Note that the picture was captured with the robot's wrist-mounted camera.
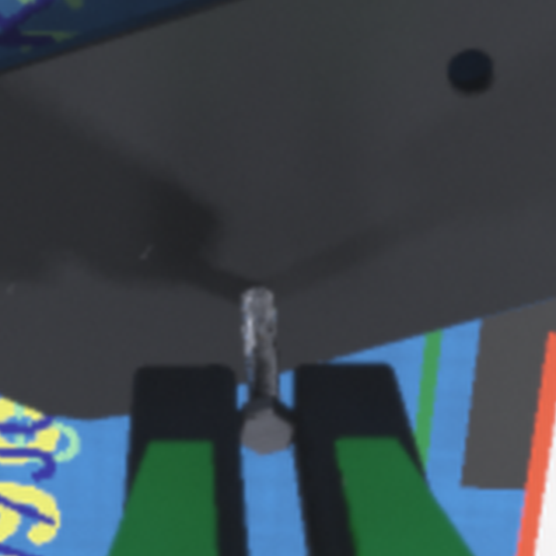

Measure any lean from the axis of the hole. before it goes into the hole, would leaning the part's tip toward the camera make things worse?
yes
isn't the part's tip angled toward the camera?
yes
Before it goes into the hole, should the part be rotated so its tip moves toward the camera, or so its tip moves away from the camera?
It should be rotated so its tip moves away from the camera.
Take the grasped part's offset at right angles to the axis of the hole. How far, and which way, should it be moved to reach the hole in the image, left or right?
22 mm right
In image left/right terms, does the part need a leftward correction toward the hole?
No
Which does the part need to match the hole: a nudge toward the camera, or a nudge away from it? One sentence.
It needs a nudge toward the camera.
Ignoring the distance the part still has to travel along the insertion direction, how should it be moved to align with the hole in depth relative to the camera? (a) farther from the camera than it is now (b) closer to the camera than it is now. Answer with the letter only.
b
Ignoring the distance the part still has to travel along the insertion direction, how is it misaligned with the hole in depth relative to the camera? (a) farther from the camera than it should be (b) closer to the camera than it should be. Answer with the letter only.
a
